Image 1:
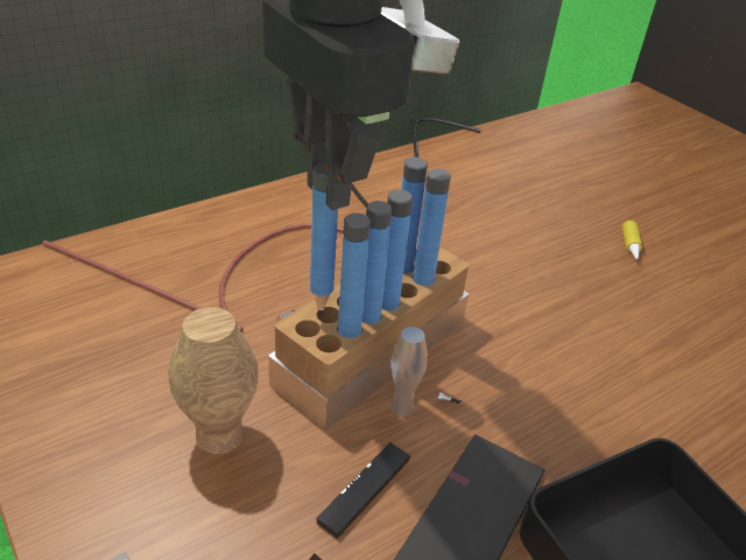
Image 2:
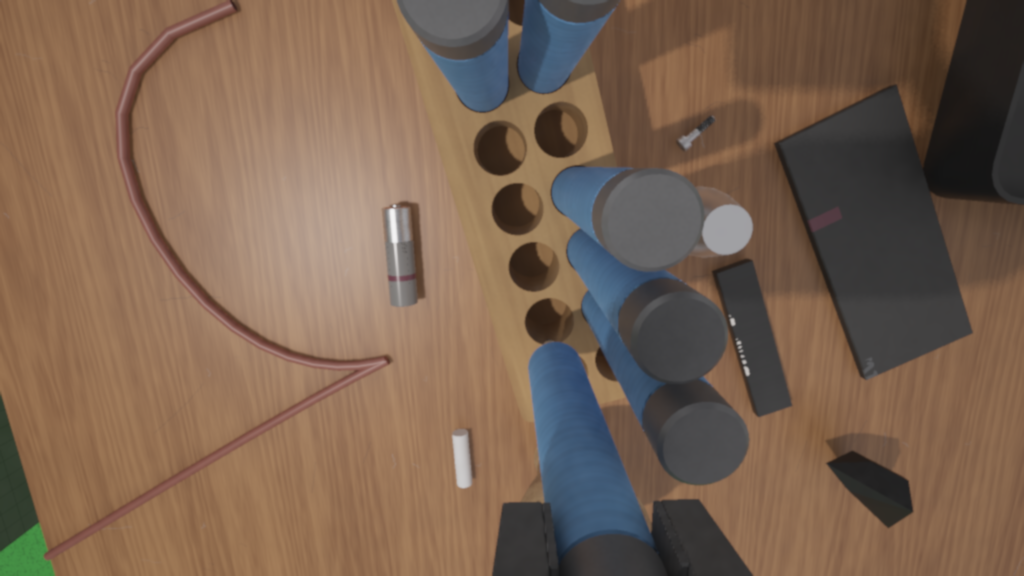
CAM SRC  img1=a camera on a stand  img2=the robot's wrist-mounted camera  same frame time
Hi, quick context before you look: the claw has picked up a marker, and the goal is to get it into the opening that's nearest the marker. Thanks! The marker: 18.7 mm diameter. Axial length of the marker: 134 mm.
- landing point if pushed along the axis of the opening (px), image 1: x=320, y=317
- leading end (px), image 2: x=548, y=341
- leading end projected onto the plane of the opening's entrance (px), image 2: x=547, y=339
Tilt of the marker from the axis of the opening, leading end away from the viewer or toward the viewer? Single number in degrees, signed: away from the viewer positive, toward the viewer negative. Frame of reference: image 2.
0
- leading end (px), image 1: x=320, y=314
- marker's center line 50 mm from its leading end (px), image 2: x=562, y=396
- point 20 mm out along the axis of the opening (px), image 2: x=553, y=338
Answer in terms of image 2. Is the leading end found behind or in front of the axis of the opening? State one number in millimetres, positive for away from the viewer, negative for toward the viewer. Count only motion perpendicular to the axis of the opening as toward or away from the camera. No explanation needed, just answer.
6.8
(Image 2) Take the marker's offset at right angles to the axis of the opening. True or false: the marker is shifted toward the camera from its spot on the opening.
False
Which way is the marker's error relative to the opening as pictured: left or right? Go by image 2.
Left
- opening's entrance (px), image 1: x=328, y=314
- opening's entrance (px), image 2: x=549, y=322
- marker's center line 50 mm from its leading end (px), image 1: x=322, y=265
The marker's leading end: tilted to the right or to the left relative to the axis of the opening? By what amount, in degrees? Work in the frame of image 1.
0 degrees
